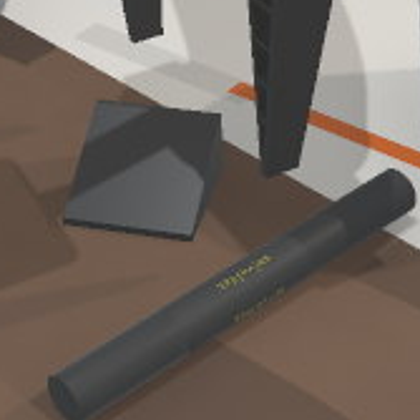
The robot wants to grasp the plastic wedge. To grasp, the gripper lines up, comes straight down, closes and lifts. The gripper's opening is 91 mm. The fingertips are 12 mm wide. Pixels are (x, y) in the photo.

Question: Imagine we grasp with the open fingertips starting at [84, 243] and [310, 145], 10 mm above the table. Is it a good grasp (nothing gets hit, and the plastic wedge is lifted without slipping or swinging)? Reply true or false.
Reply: false
